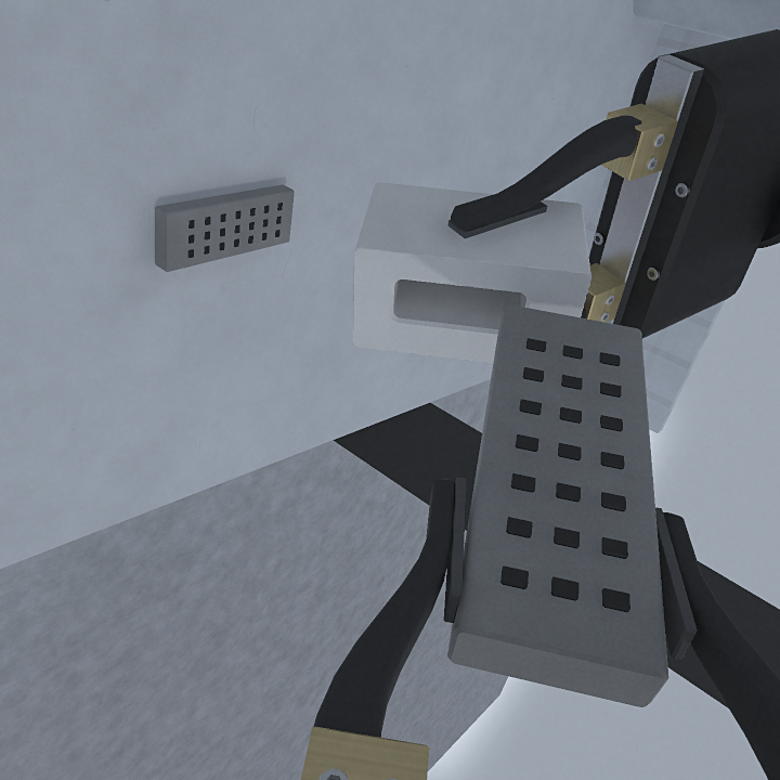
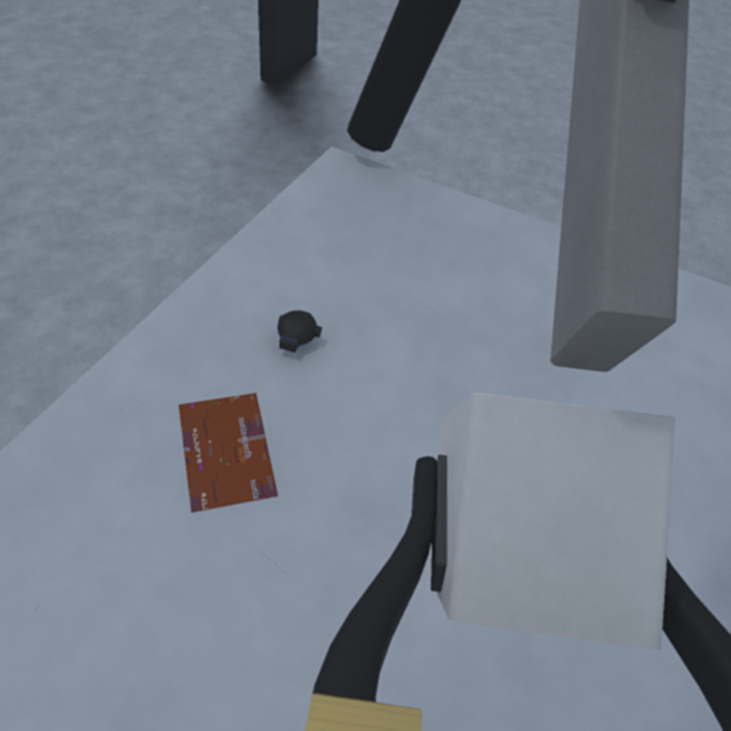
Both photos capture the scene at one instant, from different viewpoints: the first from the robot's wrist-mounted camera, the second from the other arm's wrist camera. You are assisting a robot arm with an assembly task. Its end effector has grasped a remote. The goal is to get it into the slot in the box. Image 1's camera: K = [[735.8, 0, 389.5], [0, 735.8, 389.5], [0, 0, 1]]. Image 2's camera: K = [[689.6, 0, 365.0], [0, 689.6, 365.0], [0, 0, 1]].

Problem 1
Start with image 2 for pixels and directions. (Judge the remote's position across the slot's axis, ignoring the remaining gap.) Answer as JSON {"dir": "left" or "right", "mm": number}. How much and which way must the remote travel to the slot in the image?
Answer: {"dir": "left", "mm": 12}
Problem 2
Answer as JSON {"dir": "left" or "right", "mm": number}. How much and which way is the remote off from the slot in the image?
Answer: {"dir": "right", "mm": 12}
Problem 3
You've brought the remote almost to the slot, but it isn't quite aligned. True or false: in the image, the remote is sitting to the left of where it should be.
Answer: False
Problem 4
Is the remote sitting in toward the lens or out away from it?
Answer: in
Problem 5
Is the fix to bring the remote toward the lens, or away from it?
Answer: Away from the lens, 29 mm.
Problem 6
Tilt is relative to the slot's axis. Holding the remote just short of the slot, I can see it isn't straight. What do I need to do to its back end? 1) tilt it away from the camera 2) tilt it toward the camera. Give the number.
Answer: 2
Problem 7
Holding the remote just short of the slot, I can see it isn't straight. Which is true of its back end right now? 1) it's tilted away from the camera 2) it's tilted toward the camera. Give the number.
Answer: 1
